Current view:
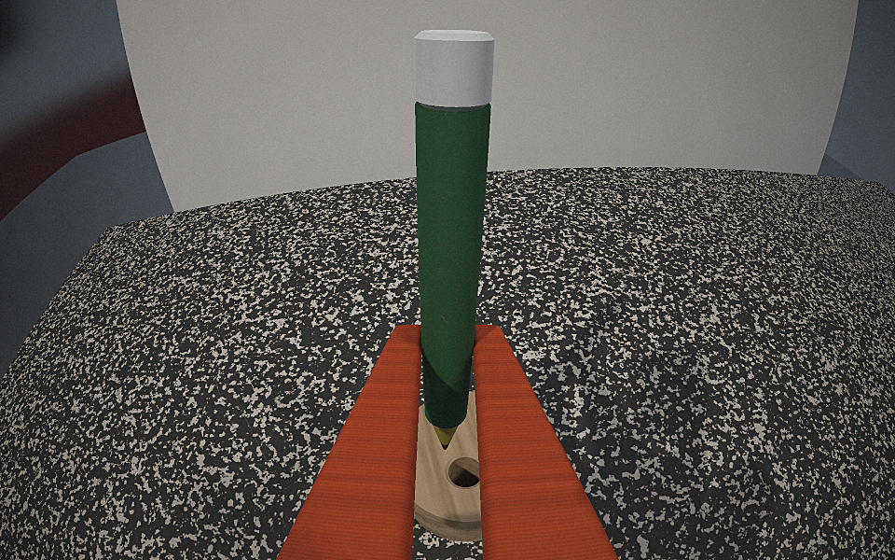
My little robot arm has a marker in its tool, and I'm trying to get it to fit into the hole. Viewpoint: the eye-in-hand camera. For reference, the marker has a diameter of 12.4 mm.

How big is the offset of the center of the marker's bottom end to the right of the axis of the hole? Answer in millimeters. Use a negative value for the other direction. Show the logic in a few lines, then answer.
Bottom at [444, 448], hole at [465, 470]
Gap along the axis ≈ 23.6 mm
Pushed straight in, it lands at [447, 474]
Its miss has a component of 18.6 px to the left
Scale that way ≈ 2.6 px/mm
Offset = 18.6 / 2.6 = 7.2 mm
Answer: -7.2
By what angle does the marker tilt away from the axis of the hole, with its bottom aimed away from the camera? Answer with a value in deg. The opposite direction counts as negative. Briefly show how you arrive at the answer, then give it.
Bottom at [444, 448]
50 mm back along its center line: [447, 351]
If it were straight, that would be at [438, 354]
The difference has a component of 3.0 px further from the camera
At about 3.13 px/mm, that's 3.0 / 3.13 = 1.0 mm
Its rear end leans asin(1.0 / 50) = 1° that way, so its bottom points nearer to the camera
Answer: -1
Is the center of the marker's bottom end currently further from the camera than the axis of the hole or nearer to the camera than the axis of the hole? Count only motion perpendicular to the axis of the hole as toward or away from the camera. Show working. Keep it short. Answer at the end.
Bottom at [444, 448], hole at [465, 470]
Gap along the axis ≈ 23.6 mm
Pushed straight in, it lands at [447, 474]
Its miss has a component of 3.7 px nearer to the camera
Scale that way ≈ 2.3 px/mm
Offset = 3.7 / 2.3 = 1.6 mm
Answer: nearer
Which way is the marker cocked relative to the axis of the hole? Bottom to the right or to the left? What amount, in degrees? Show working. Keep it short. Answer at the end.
Bottom at [444, 448]
50 mm back along its center line: [447, 351]
If it were straight, that would be at [438, 354]
The difference has a component of 9.1 px to the right
At about 4.11 px/mm, that's 9.1 / 4.11 = 2.2 mm
Its rear end leans asin(2.2 / 50) = 3° that way, so its bottom points to the left
Answer: 3° left
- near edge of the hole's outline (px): [466, 486]
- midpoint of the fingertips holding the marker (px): [447, 330]
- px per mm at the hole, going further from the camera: 2.3
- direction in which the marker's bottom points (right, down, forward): [-0.02, 0.78, 0.62]
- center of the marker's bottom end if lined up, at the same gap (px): [466, 443]
